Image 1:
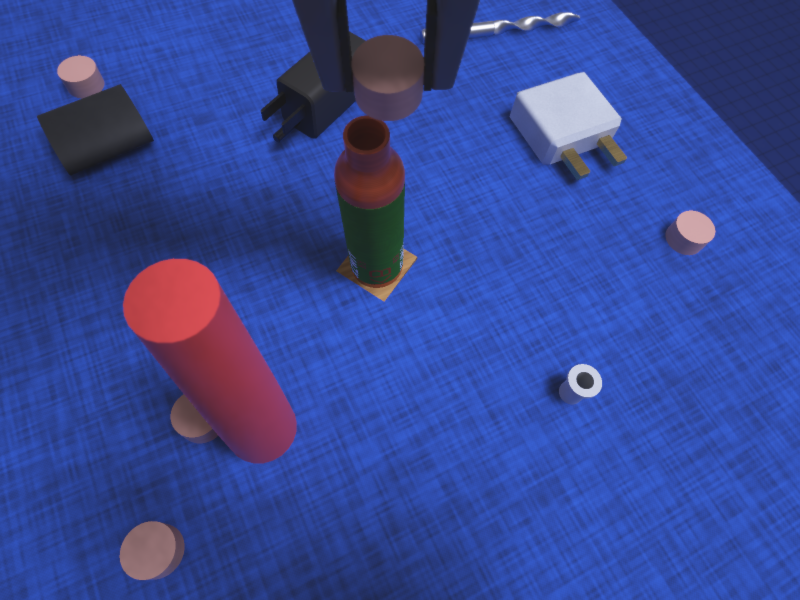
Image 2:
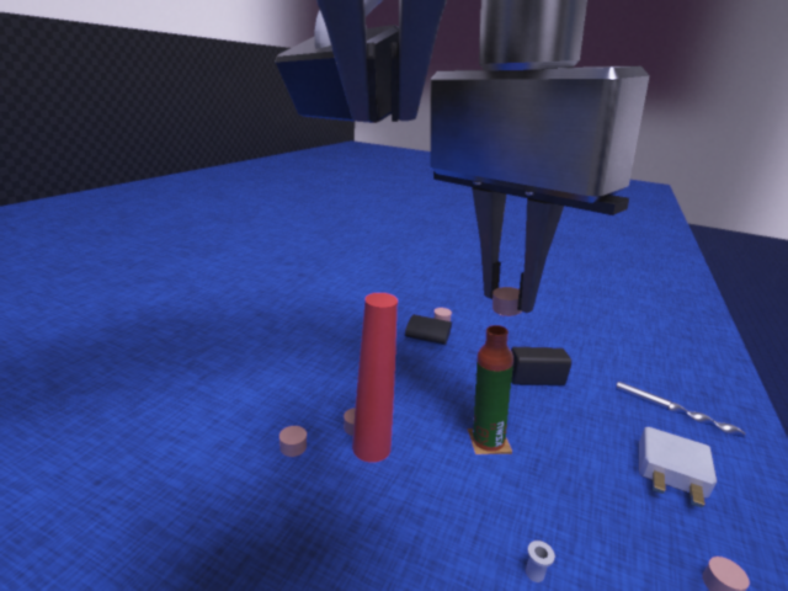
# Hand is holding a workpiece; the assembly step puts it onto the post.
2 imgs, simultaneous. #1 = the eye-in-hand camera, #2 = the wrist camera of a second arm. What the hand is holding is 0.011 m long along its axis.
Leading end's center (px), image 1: (388, 93)
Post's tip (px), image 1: (366, 134)
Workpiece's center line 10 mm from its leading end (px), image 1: (388, 66)
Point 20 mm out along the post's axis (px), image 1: (362, 86)
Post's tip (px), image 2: (497, 330)
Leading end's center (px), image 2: (507, 309)
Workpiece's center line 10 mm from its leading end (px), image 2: (508, 294)
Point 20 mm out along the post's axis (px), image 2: (499, 302)
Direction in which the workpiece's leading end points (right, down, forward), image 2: [0.05, 0.89, 0.45]
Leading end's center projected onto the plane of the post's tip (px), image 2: (505, 334)
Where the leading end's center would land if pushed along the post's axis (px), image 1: (389, 136)
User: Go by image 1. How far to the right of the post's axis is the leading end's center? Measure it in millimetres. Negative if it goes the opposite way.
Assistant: 6.8
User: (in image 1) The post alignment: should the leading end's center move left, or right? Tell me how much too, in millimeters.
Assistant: 6.8 mm left
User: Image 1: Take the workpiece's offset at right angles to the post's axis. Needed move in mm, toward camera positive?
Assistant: -1.0 mm
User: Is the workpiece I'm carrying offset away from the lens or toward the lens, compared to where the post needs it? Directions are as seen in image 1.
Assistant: It's offset toward the lens.
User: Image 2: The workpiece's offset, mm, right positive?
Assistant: 5.1 mm
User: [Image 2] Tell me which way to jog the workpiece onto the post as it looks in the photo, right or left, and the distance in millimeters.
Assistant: Left, 5.1 millimeters
